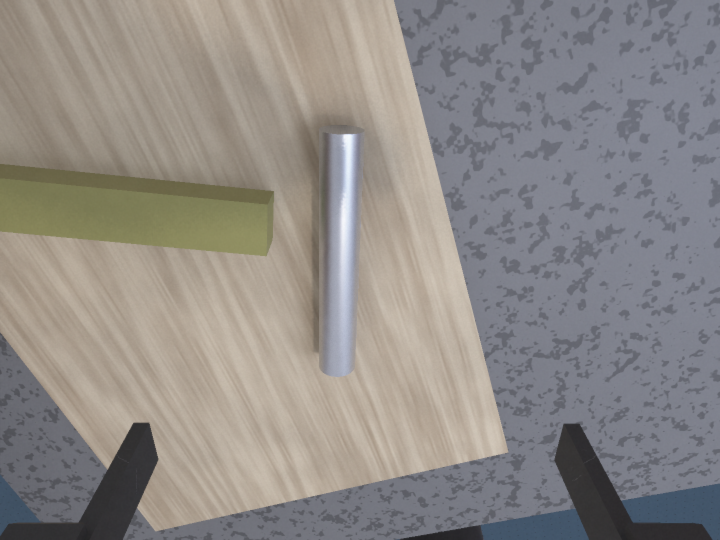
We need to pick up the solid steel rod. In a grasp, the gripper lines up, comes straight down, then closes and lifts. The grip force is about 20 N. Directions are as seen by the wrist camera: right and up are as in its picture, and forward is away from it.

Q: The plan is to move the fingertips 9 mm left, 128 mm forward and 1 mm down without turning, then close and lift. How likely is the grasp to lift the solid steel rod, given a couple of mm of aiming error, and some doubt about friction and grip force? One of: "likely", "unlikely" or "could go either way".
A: likely
